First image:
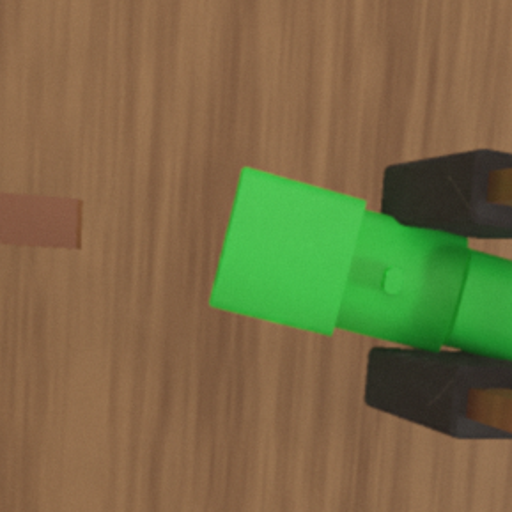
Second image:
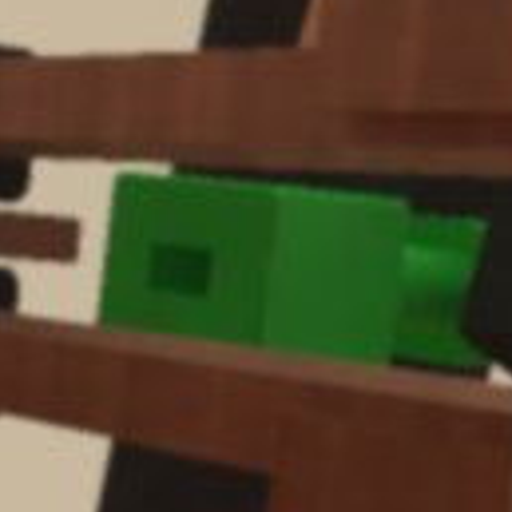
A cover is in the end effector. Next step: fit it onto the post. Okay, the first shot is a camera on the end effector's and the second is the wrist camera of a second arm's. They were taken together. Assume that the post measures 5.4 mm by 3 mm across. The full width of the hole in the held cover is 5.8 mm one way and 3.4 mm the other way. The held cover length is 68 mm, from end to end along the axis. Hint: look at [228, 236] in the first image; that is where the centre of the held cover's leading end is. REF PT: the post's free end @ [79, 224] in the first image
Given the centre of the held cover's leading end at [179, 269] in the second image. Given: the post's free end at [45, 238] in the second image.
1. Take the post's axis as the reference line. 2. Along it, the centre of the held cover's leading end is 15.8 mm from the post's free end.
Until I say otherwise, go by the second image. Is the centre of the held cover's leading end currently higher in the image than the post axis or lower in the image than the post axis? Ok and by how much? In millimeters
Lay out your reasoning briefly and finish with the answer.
Leading end at [179, 269], post at [45, 238]
Gap along the axis ≈ 15.8 mm
Pushed straight on, it lands at [44, 259]
Its miss has a component of 20.9 px down in the image
Scale that way ≈ 15.32 px/mm
Offset = 20.9 / 15.32 = 1.4 mm
Final answer: 1.4 mm lower
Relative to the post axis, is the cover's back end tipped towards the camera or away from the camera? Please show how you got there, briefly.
Leading end at [179, 269]
30 mm back along its center line: [452, 290]
If it were straight, that would be at [387, 286]
The difference has a component of 68.4 px towards the camera
At about 12.18 px/mm, that's 68.4 / 12.18 = 5.6 mm
Its back end leans asin(5.6 / 30) = 11° that way, so its leading end points away from the camera
Final answer: towards
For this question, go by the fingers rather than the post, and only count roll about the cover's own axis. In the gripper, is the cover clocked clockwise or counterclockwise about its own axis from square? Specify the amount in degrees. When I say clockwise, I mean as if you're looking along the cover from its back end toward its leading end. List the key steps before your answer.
Across its leading end, its midline runs from [167, 362] to [191, 177]
Square in the fingers, that would run from [170, 362] to [188, 176]
So it's rolled about 2° counterclockwise
Final answer: 2° counterclockwise
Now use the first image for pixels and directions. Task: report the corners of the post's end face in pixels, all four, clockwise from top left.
[77, 198], [83, 200], [81, 249], [75, 248]
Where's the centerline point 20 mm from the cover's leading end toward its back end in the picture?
[396, 281]
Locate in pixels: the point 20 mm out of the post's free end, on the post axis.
[265, 238]
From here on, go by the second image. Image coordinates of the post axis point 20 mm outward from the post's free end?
[213, 253]
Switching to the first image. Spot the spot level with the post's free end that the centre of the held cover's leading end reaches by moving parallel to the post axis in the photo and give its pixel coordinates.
[81, 225]
